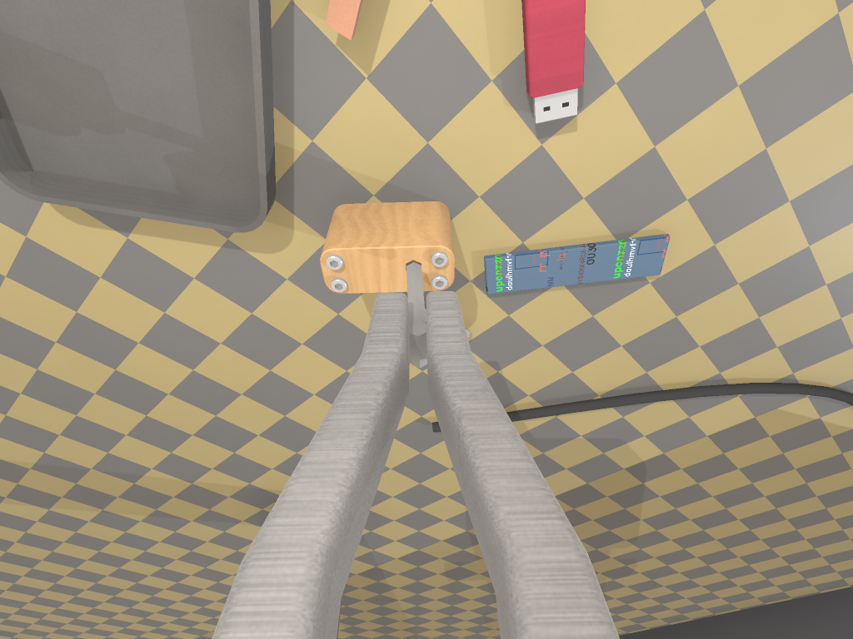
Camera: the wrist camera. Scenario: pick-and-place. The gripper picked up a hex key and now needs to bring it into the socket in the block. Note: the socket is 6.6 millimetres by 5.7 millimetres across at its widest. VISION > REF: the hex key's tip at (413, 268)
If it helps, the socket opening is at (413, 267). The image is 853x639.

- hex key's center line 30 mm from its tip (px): (417, 329)
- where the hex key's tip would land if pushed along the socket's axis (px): (414, 261)
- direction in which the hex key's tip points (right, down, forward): [-0.06, -0.70, 0.72]
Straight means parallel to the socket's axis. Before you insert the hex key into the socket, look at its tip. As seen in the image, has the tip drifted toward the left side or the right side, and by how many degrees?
The left side, 3 degrees
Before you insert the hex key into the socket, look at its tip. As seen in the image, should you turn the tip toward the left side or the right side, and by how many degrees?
The right side, 3 degrees
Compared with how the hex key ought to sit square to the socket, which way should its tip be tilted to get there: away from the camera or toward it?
Away from the camera
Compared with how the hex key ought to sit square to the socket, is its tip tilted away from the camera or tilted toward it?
Toward it
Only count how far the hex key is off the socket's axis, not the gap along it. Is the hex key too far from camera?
No
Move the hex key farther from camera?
Yes
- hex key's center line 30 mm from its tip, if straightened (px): (413, 327)
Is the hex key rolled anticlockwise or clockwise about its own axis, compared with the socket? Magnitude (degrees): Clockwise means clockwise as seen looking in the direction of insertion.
0 degrees
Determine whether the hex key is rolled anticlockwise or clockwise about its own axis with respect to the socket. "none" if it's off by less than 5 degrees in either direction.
none
